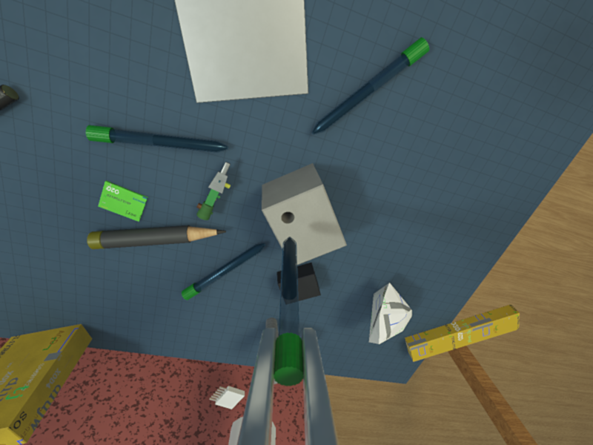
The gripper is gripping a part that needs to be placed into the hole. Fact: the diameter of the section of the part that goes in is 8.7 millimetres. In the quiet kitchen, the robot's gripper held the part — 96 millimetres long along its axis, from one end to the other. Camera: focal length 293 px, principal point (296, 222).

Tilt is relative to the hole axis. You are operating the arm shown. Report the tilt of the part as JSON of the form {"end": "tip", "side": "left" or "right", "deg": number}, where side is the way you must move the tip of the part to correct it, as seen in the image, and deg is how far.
{"end": "tip", "side": "left", "deg": 4}

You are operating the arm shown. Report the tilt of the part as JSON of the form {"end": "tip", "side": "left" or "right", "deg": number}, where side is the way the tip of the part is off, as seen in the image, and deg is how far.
{"end": "tip", "side": "right", "deg": 4}

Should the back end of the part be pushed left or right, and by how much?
Right, 4°

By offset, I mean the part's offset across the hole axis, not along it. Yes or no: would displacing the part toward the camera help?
Yes

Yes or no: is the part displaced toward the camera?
No
